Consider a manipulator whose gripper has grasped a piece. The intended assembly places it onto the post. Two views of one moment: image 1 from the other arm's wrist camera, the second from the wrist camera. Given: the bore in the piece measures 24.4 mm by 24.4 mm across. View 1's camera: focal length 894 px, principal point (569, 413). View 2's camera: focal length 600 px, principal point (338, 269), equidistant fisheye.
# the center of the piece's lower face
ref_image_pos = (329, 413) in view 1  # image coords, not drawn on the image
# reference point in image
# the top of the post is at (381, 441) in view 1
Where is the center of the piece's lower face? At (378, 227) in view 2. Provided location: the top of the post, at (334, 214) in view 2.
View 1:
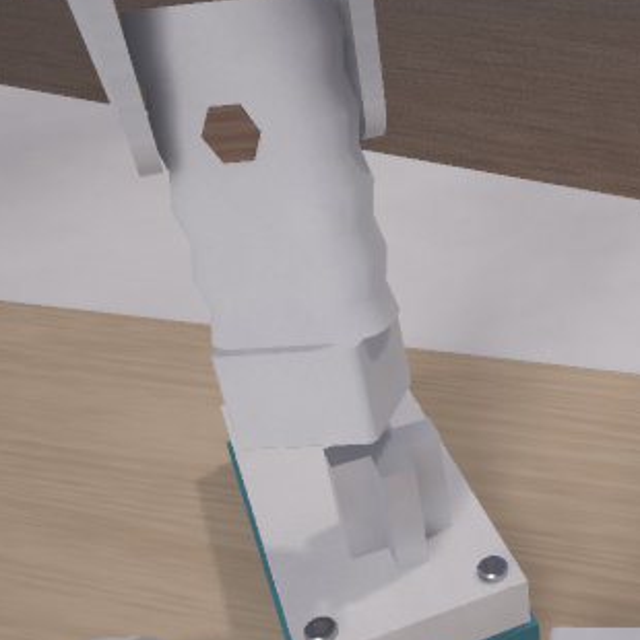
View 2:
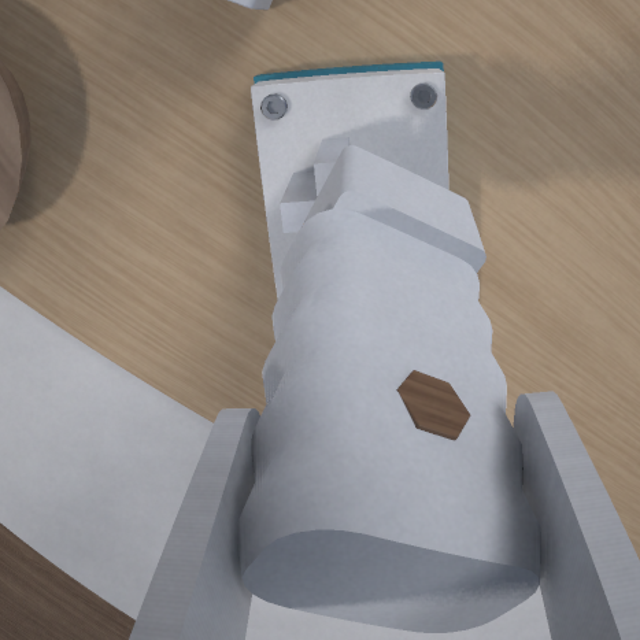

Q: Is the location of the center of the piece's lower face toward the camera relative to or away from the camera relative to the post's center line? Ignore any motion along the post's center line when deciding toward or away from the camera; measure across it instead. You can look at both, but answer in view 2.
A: toward

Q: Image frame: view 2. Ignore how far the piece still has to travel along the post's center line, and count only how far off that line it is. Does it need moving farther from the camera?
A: Yes.

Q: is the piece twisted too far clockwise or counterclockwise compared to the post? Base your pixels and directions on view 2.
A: clockwise

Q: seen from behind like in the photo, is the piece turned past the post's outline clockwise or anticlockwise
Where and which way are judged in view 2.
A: clockwise

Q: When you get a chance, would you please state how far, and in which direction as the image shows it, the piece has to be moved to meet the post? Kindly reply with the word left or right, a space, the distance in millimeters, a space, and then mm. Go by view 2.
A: left 8.9 mm

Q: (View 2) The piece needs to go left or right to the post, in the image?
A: Left

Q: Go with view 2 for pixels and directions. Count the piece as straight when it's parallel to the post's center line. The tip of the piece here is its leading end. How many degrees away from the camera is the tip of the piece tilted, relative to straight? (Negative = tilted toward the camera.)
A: -11°

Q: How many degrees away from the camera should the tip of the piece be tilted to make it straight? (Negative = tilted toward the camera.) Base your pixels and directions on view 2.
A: 11°

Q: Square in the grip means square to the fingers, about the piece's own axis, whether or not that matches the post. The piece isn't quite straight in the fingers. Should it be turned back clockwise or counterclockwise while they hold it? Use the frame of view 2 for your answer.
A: It should be turned back counterclockwise, 31 degrees.

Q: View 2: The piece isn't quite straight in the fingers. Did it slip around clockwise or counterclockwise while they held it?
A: It slipped around clockwise, 31 degrees.

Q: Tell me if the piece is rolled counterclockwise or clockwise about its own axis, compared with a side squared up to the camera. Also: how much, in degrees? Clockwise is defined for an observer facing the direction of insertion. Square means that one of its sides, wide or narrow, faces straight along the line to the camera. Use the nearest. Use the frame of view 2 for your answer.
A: clockwise, 31°

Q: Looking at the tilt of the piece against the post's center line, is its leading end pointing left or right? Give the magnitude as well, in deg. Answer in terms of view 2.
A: left, 1°
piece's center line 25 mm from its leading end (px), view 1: (299, 292)
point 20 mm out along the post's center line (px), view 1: (366, 360)
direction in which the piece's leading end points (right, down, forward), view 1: [0.10, 0.89, 0.45]
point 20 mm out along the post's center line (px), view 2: (329, 249)
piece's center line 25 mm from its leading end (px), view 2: (382, 306)
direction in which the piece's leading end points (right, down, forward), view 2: [0.03, -0.56, 0.83]
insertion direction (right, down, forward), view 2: [0.04, -0.40, 0.91]
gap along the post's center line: 10.4 mm
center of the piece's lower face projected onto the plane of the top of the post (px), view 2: (377, 210)
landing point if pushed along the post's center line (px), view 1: (338, 455)
